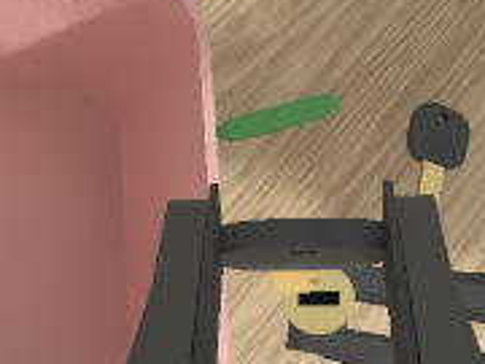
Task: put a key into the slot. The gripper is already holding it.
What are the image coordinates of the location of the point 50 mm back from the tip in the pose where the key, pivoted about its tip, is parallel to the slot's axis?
(289, 242)
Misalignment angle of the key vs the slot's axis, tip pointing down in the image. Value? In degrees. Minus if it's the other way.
1
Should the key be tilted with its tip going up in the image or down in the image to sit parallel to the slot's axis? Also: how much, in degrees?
Up, 1°
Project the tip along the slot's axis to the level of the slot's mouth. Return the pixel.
(295, 297)
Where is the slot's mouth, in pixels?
(318, 298)
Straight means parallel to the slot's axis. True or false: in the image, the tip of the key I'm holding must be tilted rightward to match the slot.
True
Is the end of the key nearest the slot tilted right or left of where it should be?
left
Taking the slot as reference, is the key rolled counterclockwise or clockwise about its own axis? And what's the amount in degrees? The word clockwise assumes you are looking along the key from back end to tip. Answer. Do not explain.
Counterclockwise, 2°
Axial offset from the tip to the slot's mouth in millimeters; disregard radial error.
Can't tell exactly from nearly end-on: probably 4 to 25 mm. A side view would settle it.
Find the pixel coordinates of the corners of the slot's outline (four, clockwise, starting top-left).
(297, 290), (339, 290), (339, 305), (297, 305)
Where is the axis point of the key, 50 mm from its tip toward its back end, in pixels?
(305, 236)
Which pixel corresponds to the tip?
(293, 285)
